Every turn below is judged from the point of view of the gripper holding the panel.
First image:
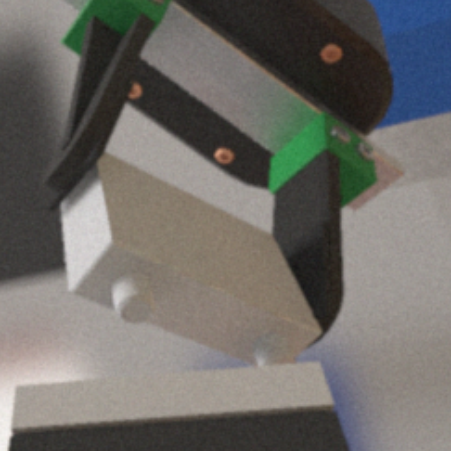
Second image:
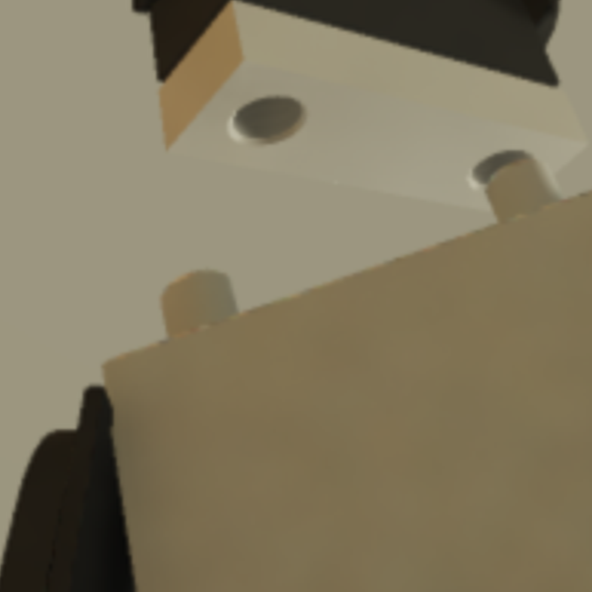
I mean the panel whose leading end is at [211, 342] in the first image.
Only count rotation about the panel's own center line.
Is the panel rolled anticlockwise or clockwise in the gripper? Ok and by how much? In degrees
Clockwise, 1.9°
